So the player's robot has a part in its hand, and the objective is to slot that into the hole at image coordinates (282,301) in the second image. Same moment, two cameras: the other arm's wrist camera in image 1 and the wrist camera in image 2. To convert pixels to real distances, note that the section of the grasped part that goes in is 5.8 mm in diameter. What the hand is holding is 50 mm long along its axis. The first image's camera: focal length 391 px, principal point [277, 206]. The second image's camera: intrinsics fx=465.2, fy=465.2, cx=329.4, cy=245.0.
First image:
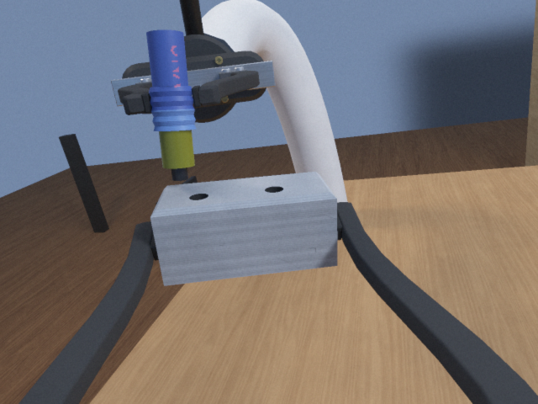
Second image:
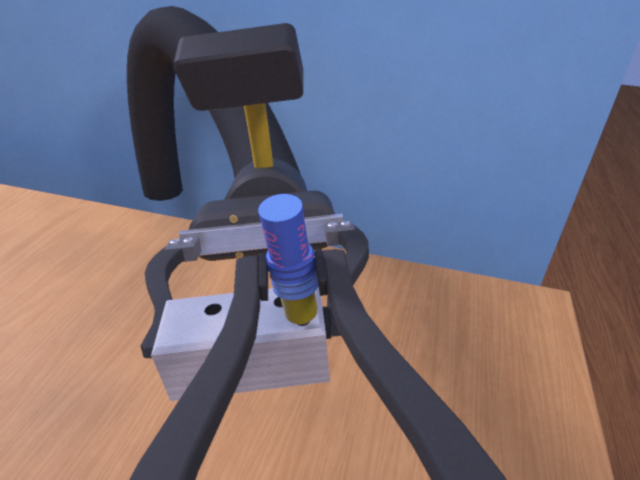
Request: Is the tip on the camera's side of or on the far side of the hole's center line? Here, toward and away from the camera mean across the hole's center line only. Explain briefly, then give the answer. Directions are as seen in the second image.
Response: The second image: tip at [302, 319], hole at [282, 301]
The first image: tip at [180, 179], hole at [198, 196]
Let g be the gap along the axis, d the offset away from the second image's camera, and s the offset to the right in the second image
s ≈ 6.5 mm
In the second image it looks -7.6 mm out along the axis: 0.75 g + 0.66 d - 0.02 s = -7.6
In the first image it looks 7.2 mm out along the axis: 0.94 g - 0.33 d + 0.02 s = 7.2
Solving: g = 2.5 mm, d = -14.2 mm
So: Camera's side
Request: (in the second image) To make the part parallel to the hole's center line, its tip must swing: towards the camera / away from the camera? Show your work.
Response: Tip at [302, 319]
50 mm back along its center line: [280, 208]
If it were straight, that would be at [286, 195]
The difference has a component of 10.5 px towards the camera
At about 1.74 px/mm, that's 10.5 / 1.74 = 6.0 mm
Its back end leans asin(6.0 / 50) = 7° that way, so its tip points away from the camera
So: Towards
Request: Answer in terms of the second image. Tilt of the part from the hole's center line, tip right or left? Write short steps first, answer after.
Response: Tip at [302, 319]
50 mm back along its center line: [280, 208]
If it were straight, that would be at [286, 195]
The difference has a component of 8.0 px left
At about 3.54 px/mm, that's 8.0 / 3.54 = 2.3 mm
Its back end leans asin(2.3 / 50) = 3° that way, so its tip points right
So: Right
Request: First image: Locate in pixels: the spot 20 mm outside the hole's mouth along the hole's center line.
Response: [190, 138]
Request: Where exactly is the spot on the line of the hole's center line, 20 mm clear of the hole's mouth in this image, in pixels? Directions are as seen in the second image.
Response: [275, 259]
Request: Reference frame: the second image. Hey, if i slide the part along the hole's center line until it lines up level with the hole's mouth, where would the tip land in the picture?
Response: [303, 325]
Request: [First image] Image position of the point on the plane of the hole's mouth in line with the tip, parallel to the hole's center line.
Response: [181, 186]
